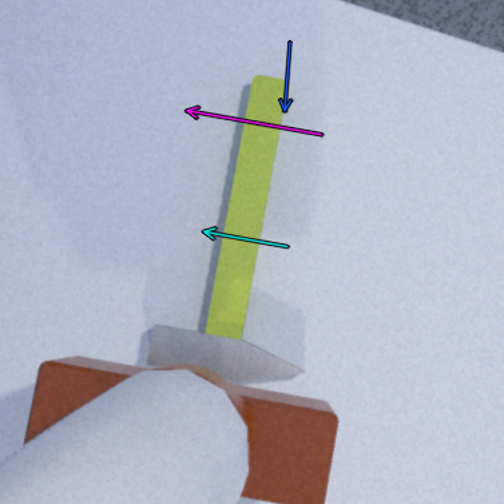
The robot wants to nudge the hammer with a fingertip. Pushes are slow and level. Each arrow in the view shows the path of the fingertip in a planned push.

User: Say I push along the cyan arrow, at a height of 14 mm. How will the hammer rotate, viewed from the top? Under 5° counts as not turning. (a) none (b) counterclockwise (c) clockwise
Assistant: b

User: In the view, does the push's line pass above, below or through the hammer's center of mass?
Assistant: Above it

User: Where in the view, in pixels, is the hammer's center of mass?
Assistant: (217, 339)

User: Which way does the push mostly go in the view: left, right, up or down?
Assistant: left
